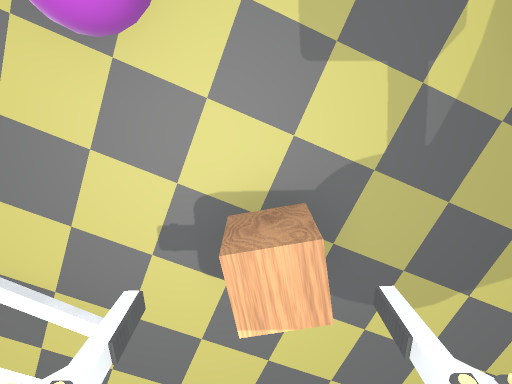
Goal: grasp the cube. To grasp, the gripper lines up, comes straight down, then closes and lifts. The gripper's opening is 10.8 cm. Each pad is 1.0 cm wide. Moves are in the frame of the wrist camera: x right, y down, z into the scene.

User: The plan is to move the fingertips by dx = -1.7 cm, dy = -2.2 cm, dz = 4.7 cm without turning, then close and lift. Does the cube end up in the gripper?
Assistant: Yes.

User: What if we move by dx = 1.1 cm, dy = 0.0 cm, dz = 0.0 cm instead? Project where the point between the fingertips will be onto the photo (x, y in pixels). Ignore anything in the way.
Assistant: [282, 298]

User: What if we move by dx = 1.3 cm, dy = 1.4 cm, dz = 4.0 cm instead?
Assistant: [279, 296]

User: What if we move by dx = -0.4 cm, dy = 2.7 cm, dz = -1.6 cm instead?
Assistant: [250, 377]

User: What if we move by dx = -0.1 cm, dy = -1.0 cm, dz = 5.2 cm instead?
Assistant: [256, 252]

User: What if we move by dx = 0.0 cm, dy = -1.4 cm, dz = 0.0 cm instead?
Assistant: [259, 267]

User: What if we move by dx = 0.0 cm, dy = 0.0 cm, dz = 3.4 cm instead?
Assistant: [259, 276]

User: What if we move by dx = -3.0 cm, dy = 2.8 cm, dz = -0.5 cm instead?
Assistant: [192, 363]

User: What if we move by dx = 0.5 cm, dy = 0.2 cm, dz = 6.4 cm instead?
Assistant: [265, 266]
